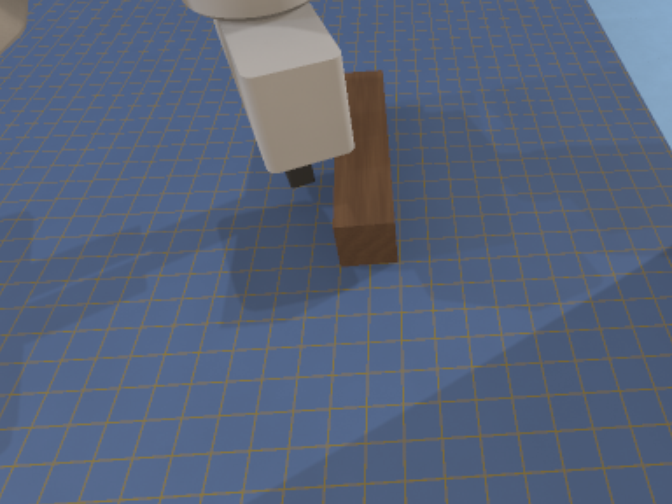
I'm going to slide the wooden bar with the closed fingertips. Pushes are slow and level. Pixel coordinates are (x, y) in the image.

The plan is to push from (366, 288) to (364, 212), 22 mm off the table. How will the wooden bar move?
It slides along with almost no turn.
